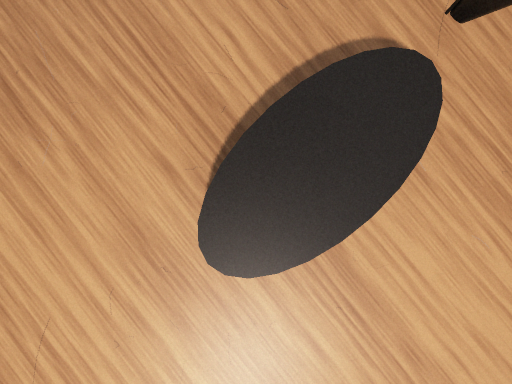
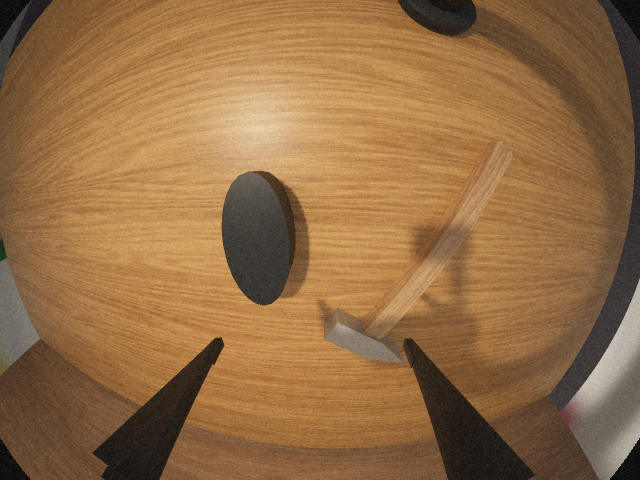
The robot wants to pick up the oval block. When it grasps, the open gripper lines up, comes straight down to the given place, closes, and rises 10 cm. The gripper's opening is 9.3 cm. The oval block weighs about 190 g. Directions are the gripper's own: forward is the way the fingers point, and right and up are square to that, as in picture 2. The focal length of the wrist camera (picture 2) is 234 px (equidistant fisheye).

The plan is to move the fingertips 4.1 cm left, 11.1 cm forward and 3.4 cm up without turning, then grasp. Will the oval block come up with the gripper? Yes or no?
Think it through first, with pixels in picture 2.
Open fingertips: (223, 226) and (323, 223)
Their height above the table: 1.9 cm
Way in: clear.
The fingers overlap it by 1.9 cm from their tips.
Width at the pads: 5.7 cm
Once gripped, the pads press on it head-on.
Weight: about 190 g
Center of mass: (260, 237), 1.2 cm horizontally from the middle of where it's gripped
The pads can hold that.
Answer: Yes

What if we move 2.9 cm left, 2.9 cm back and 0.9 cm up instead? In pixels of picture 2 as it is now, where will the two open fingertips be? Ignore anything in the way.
(146, 356) and (352, 382)

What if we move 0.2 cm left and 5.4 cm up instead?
(193, 245) and (414, 240)

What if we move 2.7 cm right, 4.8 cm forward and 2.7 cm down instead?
(290, 327) and (415, 322)

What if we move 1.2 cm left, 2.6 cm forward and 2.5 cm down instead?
(230, 341) and (369, 345)

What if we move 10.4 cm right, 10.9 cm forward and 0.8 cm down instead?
(381, 267) and (466, 263)

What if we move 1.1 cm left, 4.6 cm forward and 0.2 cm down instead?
(233, 299) and (368, 299)

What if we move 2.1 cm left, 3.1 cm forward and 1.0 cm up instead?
(208, 294) and (357, 295)

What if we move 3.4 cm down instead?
(238, 380) and (393, 382)
